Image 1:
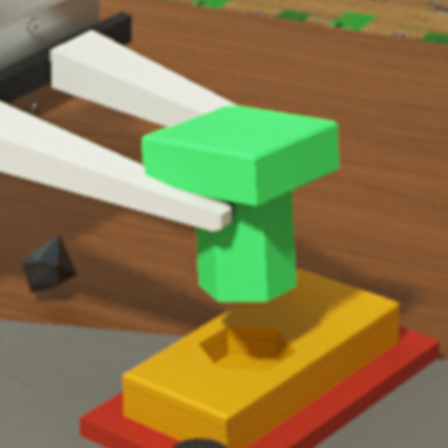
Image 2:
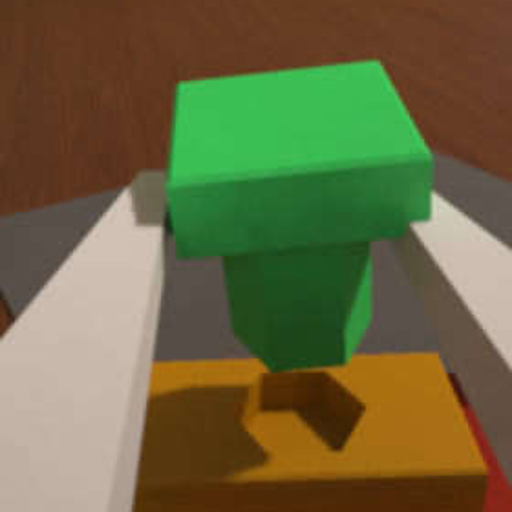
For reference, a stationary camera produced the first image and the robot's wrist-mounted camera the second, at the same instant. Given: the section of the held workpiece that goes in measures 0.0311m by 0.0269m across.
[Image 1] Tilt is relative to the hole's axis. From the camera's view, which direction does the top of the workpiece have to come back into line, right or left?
Right
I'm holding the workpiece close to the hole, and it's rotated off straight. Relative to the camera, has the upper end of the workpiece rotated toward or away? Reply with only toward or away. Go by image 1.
away
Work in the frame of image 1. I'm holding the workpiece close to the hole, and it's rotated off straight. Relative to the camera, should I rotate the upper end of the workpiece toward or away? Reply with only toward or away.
toward
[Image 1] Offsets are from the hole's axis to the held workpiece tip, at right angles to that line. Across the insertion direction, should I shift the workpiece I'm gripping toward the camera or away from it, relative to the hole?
I should shift it away from the camera.
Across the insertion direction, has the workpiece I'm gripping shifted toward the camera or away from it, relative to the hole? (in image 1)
It has shifted toward the camera.
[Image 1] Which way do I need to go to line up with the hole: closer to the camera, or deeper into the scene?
Deeper into the scene.
